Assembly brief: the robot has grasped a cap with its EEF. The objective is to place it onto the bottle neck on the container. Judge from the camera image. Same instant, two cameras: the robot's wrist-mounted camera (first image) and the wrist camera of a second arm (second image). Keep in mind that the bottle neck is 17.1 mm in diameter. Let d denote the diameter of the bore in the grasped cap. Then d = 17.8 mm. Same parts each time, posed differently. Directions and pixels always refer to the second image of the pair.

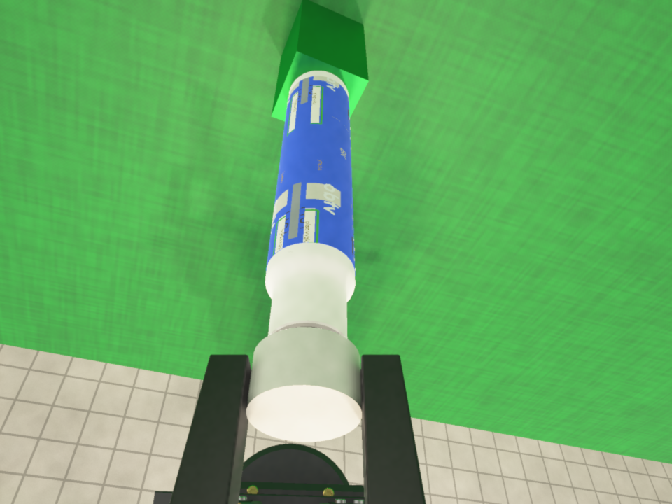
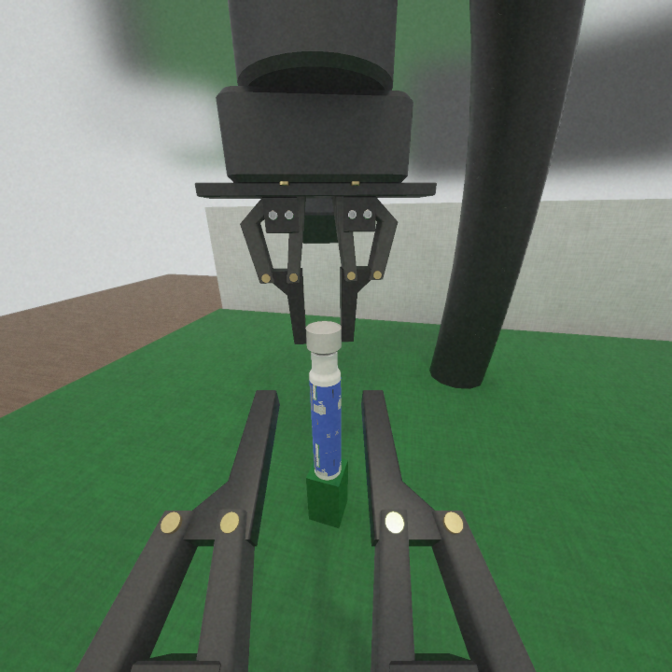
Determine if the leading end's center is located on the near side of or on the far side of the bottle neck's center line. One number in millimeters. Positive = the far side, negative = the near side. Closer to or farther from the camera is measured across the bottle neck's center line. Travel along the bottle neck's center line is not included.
0.0
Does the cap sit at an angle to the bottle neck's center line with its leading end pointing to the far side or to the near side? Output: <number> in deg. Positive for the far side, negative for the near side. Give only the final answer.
0.0
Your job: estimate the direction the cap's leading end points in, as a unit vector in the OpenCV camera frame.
[0.01, 0.92, 0.40]

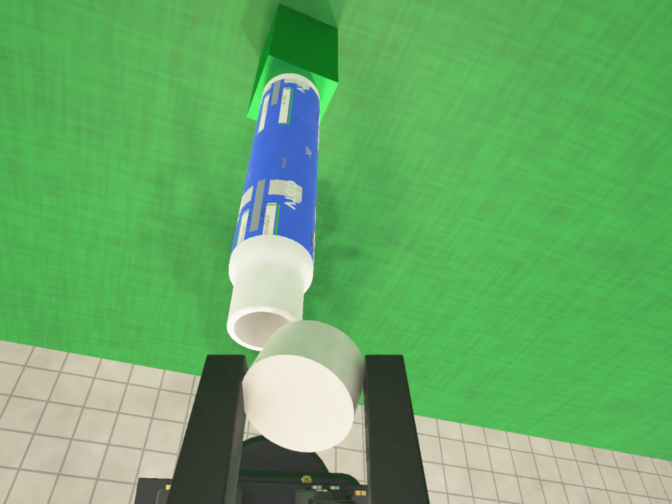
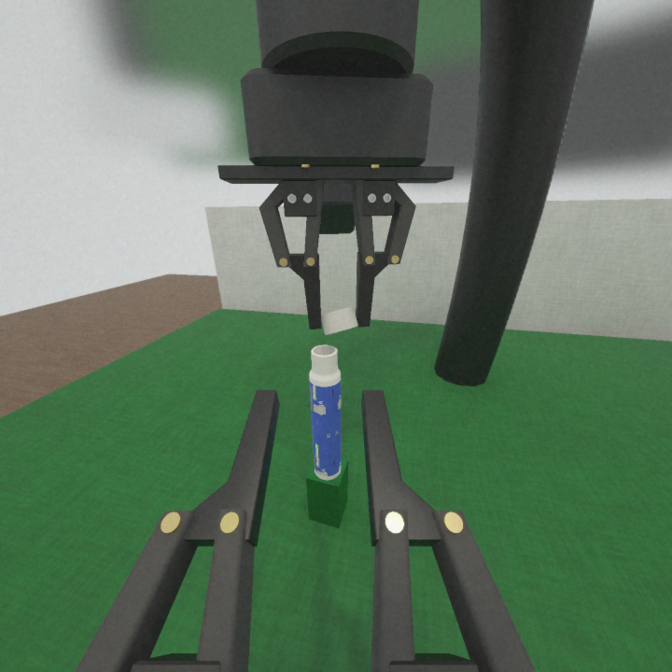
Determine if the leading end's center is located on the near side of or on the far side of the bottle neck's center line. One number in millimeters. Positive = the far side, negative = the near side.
4.6
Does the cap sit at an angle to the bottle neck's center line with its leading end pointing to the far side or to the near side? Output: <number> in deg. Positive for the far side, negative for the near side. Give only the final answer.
-21.0
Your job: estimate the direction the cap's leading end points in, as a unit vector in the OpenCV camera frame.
[0.27, 0.96, 0.04]
